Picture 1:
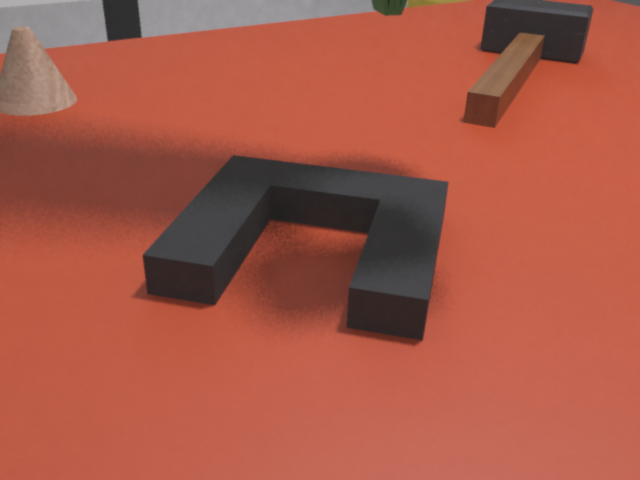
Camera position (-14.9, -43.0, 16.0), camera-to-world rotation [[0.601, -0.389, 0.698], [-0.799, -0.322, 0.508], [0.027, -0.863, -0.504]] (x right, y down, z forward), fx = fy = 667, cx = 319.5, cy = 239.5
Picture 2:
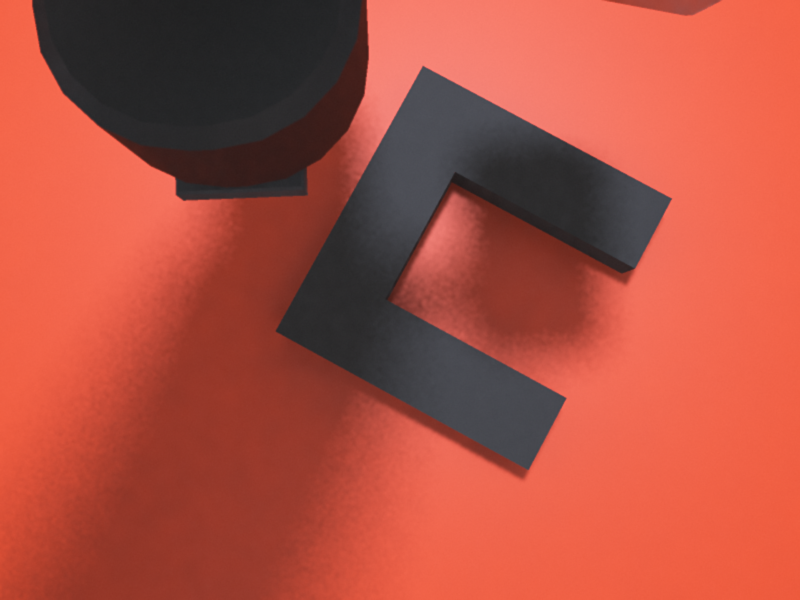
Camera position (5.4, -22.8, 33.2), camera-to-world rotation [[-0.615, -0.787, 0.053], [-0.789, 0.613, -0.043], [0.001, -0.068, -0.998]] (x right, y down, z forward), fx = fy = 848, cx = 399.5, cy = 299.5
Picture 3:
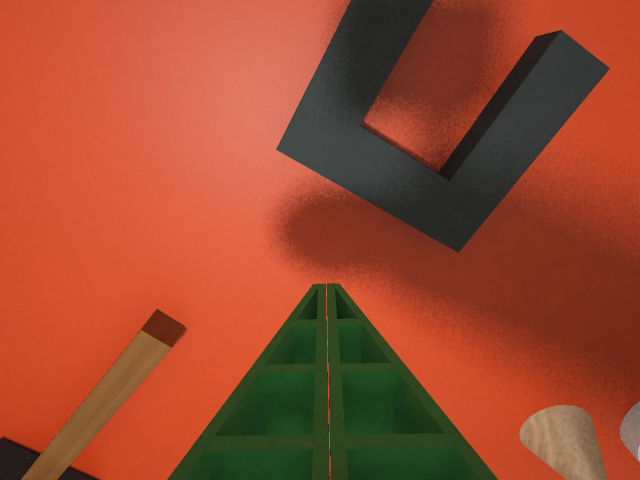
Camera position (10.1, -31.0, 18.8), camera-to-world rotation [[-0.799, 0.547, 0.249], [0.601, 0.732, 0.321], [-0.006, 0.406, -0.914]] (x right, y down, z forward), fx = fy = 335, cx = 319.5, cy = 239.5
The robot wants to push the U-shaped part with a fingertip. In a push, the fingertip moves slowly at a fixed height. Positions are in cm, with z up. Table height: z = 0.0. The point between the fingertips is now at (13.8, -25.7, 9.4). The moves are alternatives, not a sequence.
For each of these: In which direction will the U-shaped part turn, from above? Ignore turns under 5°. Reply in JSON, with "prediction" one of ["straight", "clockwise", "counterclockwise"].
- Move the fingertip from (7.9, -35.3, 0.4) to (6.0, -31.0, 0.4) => {"prediction": "clockwise"}
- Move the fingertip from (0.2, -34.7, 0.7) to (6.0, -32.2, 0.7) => {"prediction": "counterclockwise"}
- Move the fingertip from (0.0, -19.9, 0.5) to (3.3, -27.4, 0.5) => {"prediction": "counterclockwise"}
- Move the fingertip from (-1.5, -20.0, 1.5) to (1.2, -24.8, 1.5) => {"prediction": "counterclockwise"}
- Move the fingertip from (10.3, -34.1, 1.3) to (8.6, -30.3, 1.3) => {"prediction": "straight"}
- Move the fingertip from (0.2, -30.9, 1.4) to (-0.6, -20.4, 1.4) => {"prediction": "clockwise"}
